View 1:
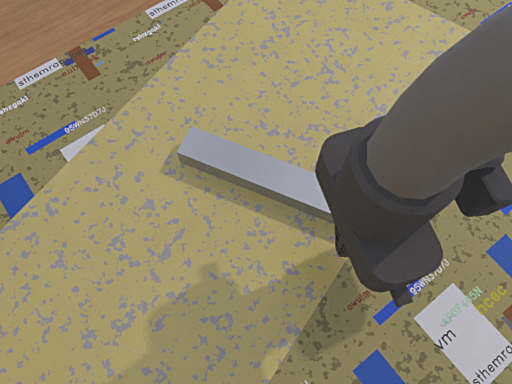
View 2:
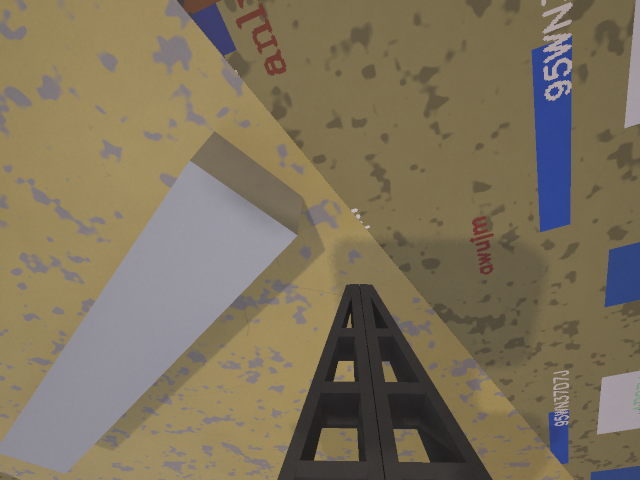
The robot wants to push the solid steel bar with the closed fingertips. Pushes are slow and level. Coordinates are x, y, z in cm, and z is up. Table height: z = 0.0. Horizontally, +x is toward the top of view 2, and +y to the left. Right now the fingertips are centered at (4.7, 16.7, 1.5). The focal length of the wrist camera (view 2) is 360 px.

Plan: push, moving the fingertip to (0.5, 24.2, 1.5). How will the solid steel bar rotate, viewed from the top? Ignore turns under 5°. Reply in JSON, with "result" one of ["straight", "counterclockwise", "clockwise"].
{"result": "straight"}

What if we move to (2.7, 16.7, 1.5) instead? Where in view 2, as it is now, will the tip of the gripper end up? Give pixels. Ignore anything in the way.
(355, 337)
